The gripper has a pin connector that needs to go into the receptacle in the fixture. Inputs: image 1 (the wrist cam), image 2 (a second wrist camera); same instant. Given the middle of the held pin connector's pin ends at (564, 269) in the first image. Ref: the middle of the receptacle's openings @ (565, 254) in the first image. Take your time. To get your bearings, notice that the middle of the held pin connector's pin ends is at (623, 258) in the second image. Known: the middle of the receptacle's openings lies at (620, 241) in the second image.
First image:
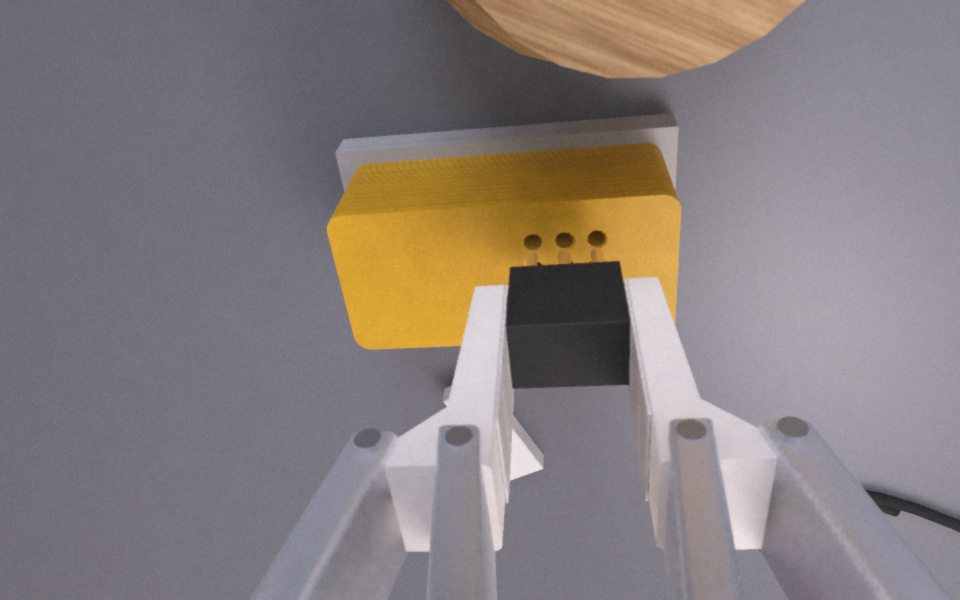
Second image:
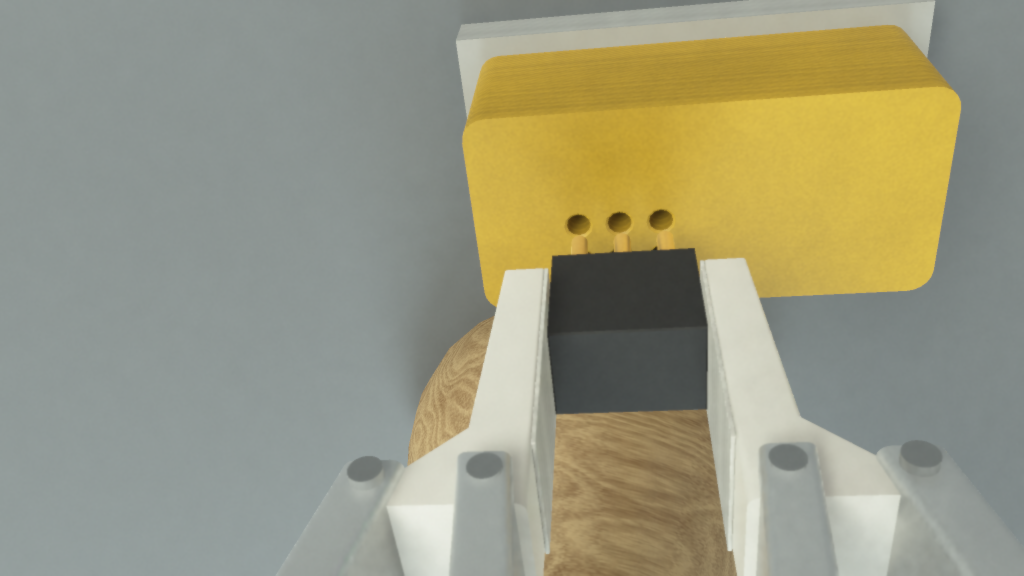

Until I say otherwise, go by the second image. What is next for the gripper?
It's lined up and straight, so guide it straight in.
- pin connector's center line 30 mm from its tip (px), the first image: (568, 343)
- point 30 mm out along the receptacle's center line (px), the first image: (568, 324)
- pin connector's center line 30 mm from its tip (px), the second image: (627, 355)
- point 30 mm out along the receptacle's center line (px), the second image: (624, 332)
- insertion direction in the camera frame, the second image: [0.07, -0.56, 0.83]
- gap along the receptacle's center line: 6.7 mm
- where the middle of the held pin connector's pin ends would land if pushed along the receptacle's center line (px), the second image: (622, 240)
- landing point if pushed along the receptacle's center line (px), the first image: (563, 255)
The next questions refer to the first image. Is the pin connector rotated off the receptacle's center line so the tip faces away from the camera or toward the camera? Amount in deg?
0°
